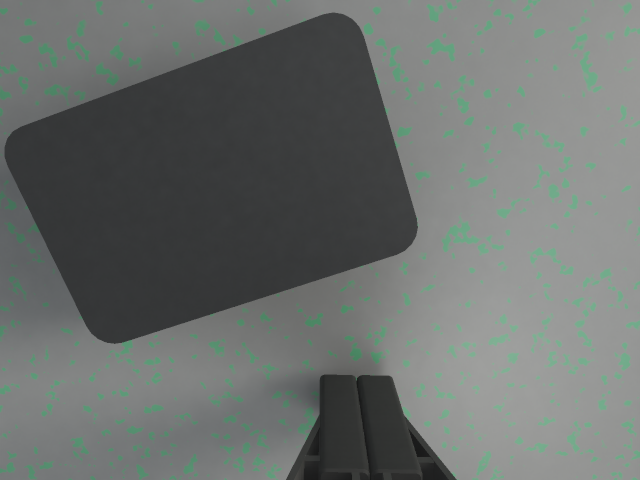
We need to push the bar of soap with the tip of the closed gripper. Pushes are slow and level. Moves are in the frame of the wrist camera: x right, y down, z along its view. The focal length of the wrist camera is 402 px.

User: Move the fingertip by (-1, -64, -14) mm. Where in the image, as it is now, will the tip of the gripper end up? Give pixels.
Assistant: (356, 190)

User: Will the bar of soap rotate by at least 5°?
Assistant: Yes
